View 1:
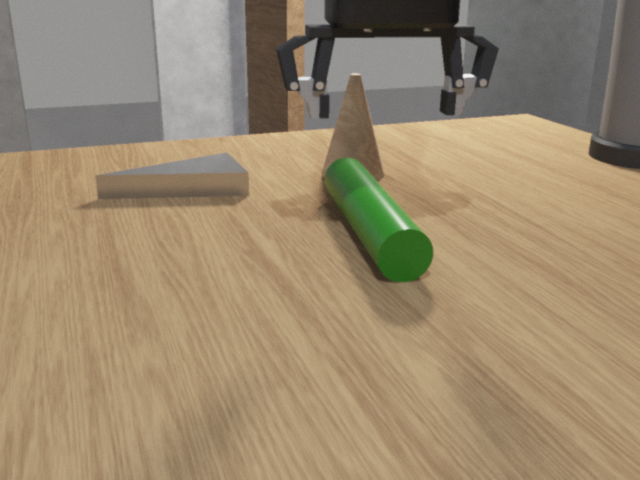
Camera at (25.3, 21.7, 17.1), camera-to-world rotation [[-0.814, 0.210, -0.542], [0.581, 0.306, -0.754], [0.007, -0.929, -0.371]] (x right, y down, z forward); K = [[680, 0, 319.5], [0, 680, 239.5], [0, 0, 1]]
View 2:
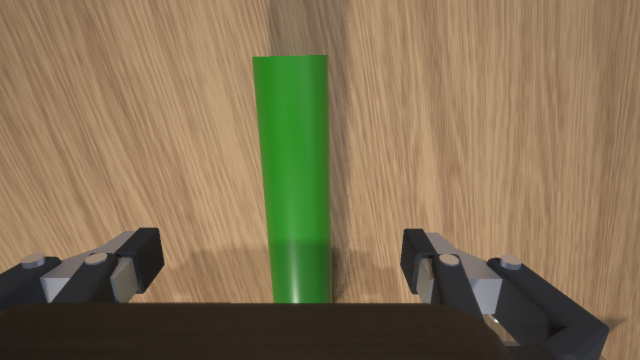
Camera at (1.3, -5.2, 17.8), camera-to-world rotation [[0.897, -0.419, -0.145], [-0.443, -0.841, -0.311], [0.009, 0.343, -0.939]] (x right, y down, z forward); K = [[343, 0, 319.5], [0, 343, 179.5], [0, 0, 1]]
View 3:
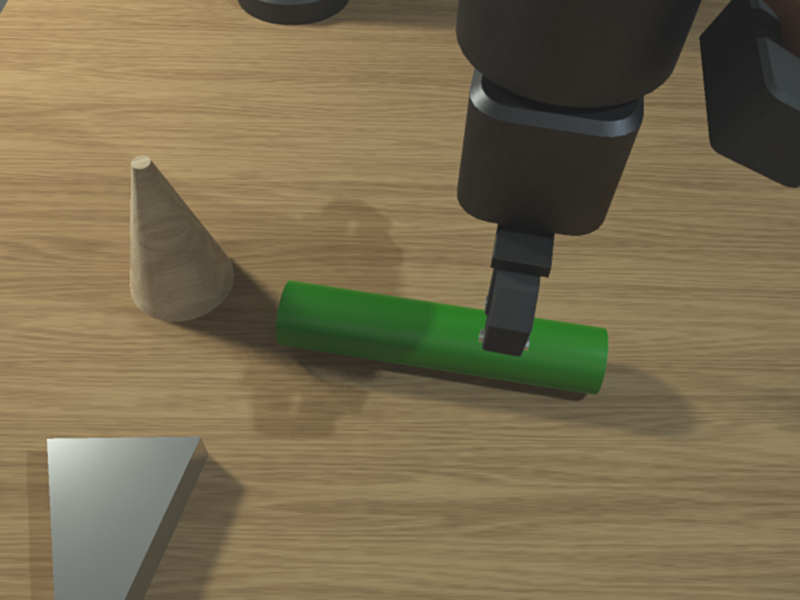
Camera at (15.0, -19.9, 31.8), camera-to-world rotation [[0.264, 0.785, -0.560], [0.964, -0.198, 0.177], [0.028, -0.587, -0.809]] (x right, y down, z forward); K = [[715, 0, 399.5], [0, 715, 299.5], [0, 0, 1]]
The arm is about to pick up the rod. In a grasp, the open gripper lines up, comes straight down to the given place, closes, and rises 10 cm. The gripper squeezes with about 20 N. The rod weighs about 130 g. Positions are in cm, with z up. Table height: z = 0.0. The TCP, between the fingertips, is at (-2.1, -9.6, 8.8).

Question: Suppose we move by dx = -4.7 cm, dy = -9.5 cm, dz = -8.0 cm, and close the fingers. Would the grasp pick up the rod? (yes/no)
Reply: yes

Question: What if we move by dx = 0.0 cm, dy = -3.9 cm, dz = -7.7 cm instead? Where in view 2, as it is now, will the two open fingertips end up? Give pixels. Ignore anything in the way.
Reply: (263, 227) and (395, 228)

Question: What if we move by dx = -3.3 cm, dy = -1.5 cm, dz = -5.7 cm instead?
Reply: (173, 234) and (322, 235)

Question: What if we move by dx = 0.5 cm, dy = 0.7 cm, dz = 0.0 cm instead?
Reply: (162, 222) and (408, 223)

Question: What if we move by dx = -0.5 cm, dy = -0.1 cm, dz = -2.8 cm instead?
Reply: (182, 215) and (372, 216)

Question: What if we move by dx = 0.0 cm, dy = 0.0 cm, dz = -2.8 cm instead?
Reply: (193, 207) and (384, 208)

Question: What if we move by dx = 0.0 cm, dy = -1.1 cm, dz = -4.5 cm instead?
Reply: (221, 211) and (386, 212)
